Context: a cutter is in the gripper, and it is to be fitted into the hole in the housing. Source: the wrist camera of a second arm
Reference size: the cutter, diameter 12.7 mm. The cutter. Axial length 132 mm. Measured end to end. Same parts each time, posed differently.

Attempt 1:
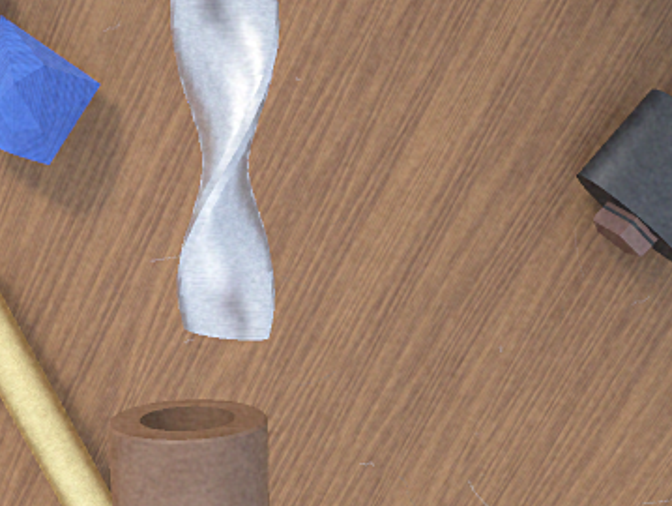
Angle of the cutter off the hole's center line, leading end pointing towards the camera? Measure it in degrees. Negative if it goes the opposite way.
-6
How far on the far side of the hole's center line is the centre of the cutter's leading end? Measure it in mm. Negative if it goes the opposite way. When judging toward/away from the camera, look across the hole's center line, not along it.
-2.0
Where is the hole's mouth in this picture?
[187, 418]
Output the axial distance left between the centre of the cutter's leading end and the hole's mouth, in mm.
12.0

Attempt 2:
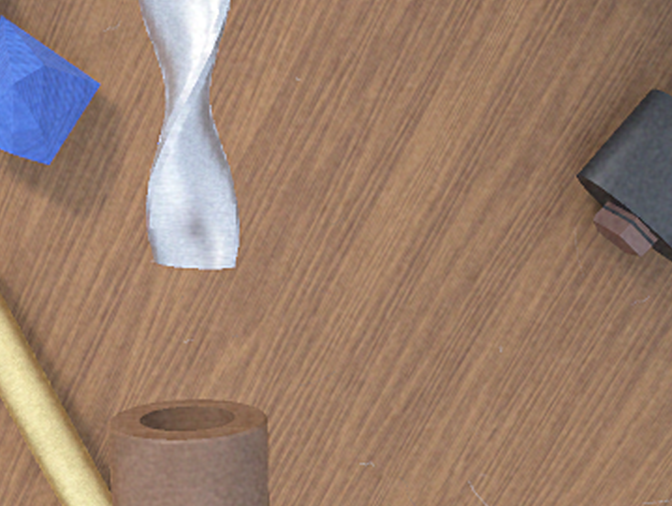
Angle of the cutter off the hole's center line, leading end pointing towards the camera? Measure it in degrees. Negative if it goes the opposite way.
-5
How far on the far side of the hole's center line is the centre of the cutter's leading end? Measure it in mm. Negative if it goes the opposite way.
6.9
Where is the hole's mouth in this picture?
[187, 418]
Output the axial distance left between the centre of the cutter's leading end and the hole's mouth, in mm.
20.1

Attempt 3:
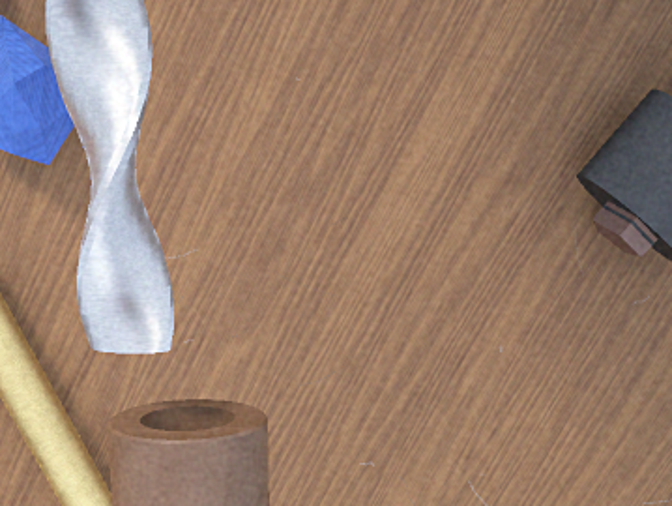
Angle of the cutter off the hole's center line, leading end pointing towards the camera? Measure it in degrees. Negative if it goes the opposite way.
-1
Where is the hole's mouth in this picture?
[187, 418]
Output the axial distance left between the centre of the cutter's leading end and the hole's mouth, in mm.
9.9

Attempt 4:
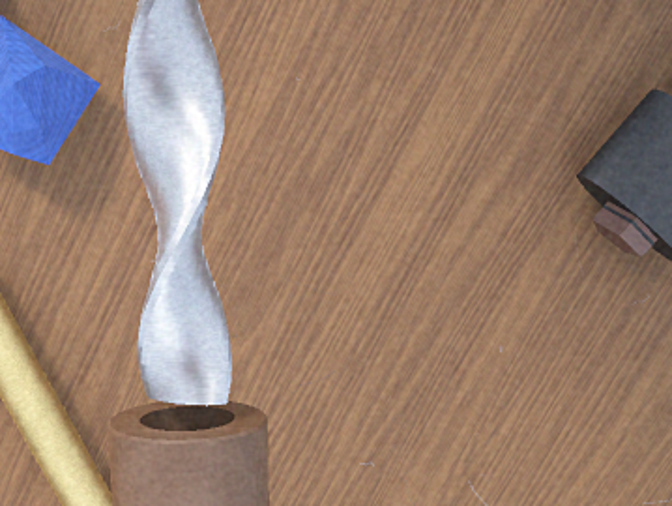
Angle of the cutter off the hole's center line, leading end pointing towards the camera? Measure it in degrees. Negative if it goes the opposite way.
0
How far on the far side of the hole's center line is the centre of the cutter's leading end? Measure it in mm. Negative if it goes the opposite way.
0.0
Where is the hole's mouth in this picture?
[187, 418]
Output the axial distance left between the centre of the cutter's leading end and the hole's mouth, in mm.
2.7
